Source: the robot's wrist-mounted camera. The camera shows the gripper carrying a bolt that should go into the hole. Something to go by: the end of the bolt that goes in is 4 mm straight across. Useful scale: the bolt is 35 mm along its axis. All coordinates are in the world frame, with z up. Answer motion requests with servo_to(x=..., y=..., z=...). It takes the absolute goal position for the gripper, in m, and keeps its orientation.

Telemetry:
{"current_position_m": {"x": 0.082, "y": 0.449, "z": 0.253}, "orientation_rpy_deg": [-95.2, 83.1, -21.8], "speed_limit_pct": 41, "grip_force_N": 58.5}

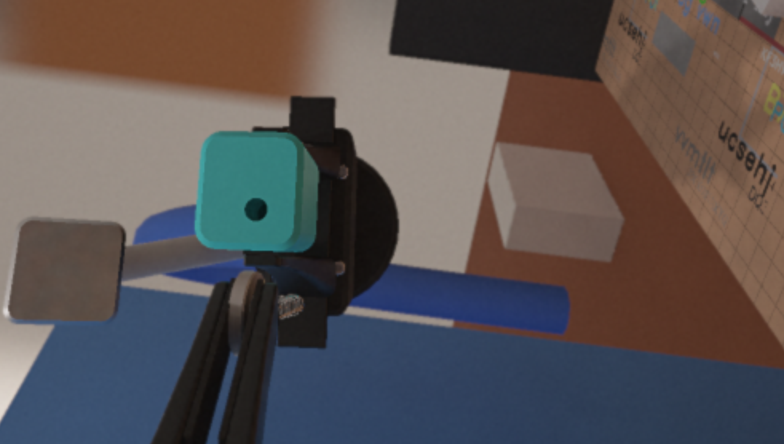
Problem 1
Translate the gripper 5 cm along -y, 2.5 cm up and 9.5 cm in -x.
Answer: servo_to(x=-0.013, y=0.399, z=0.278)

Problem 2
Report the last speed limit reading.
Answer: 41%
